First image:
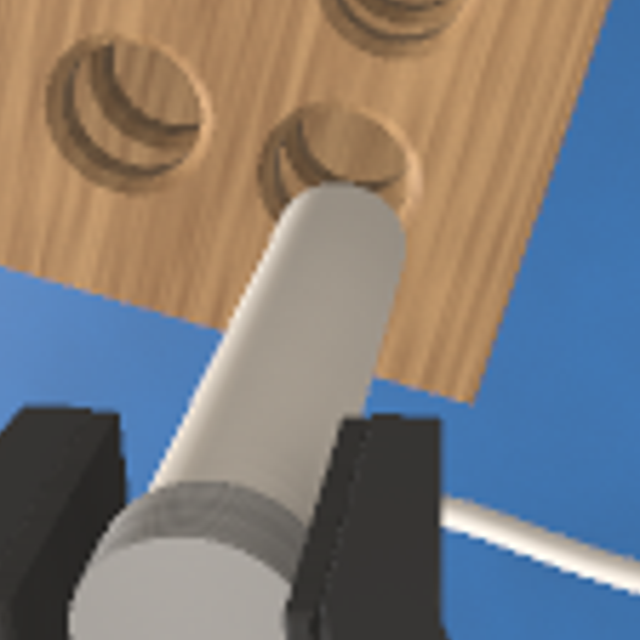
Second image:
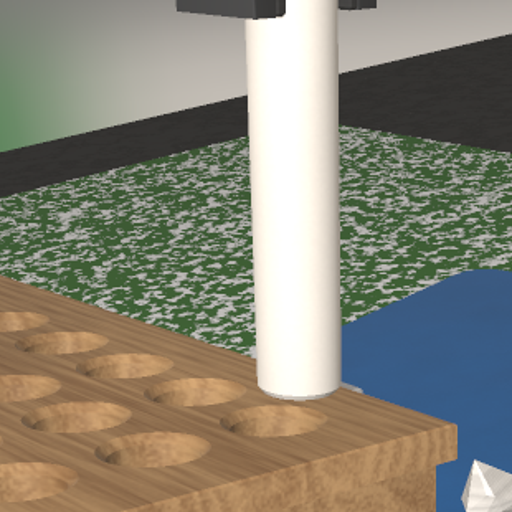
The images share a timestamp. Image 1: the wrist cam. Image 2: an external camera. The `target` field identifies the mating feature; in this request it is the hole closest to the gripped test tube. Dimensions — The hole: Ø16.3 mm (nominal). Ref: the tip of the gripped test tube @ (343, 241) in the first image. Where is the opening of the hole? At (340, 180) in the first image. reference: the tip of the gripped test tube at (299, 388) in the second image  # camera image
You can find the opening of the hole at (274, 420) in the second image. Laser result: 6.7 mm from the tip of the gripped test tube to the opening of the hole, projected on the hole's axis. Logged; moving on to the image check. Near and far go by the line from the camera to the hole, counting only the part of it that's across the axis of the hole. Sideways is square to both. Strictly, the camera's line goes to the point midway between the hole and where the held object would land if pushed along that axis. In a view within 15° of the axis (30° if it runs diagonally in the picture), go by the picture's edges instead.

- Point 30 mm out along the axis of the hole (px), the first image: (307, 263)
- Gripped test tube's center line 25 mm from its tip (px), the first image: (310, 326)
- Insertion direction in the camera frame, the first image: [-0.02, -0.43, 0.90]
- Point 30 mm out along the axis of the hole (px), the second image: (266, 255)
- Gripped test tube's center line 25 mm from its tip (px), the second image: (296, 249)
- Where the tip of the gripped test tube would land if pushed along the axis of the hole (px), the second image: (301, 423)
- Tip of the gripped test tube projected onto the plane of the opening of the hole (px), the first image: (349, 223)
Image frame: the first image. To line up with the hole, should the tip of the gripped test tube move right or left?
Left
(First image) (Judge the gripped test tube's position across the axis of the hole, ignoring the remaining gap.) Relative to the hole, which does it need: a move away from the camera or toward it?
toward
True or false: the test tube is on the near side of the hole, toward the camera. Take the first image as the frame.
False
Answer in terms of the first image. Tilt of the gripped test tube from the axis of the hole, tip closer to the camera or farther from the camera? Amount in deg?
3° closer
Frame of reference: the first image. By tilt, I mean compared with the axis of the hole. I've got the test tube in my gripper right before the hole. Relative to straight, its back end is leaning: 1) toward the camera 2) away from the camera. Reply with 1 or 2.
2
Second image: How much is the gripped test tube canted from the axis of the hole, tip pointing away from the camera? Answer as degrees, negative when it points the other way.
3
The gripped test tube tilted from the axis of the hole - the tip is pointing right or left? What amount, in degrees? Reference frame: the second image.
1° left
